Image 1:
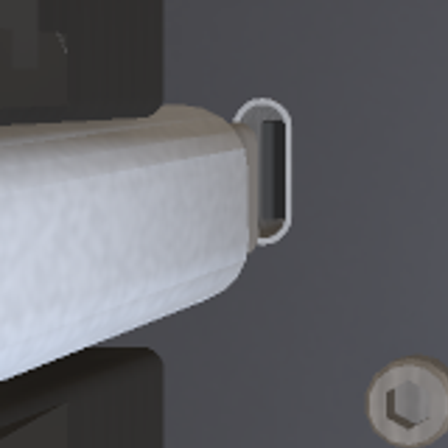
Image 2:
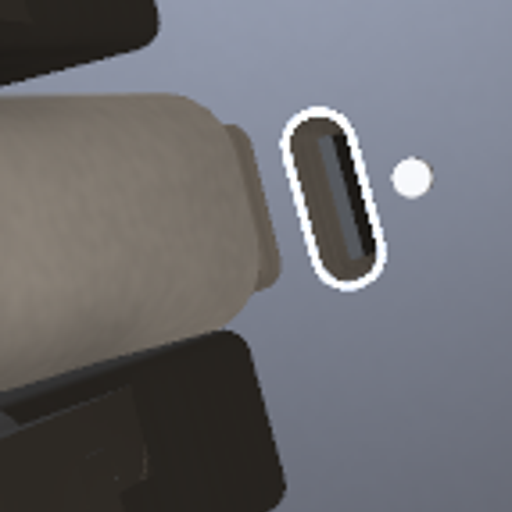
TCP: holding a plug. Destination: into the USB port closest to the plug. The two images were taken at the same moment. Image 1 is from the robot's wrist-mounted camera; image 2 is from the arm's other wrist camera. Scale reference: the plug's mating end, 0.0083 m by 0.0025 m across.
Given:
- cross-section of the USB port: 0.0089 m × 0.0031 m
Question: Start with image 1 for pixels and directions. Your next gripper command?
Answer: Move the plug 0.8 mm toward the top of the picture and 1.3 mm further from the camera. Then guide it straight in.
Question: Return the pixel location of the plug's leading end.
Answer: (239, 188)
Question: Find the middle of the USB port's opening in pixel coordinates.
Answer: (262, 171)
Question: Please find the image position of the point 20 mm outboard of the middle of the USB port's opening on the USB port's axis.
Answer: (93, 197)
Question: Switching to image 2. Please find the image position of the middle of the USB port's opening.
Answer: (334, 198)
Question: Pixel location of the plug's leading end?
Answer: (243, 207)
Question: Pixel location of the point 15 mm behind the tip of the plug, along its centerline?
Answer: (57, 232)
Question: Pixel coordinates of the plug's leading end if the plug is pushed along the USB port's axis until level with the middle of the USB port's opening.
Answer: (304, 194)
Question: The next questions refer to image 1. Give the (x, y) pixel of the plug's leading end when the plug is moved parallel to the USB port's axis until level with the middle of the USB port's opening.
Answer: (283, 181)
